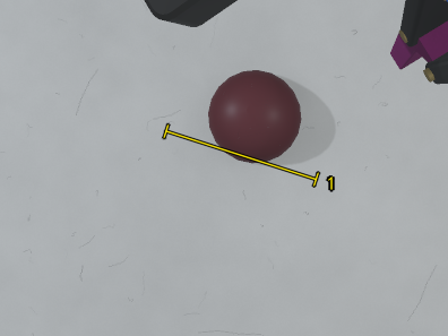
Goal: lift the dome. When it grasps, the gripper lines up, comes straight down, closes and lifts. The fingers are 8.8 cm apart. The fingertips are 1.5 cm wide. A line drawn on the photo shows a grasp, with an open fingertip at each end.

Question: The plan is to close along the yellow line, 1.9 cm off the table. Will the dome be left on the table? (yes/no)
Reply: yes
